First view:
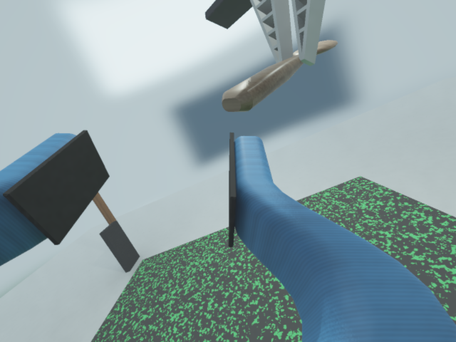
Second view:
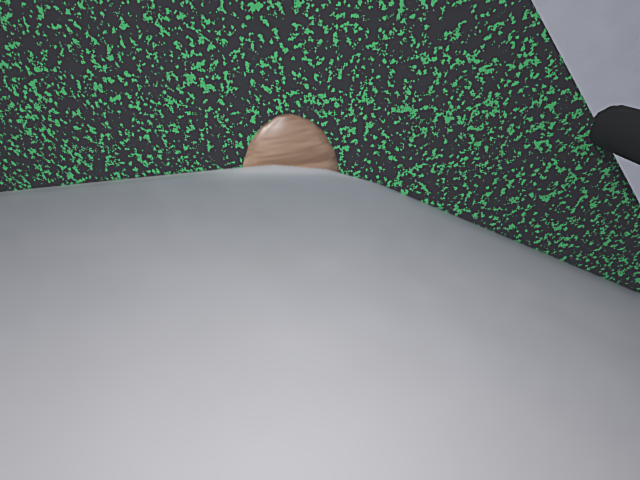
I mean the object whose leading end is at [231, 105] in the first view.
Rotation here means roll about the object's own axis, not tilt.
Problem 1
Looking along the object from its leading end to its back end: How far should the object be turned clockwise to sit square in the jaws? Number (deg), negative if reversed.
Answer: -16.0
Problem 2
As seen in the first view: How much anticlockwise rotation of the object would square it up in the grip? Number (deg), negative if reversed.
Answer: 16.0
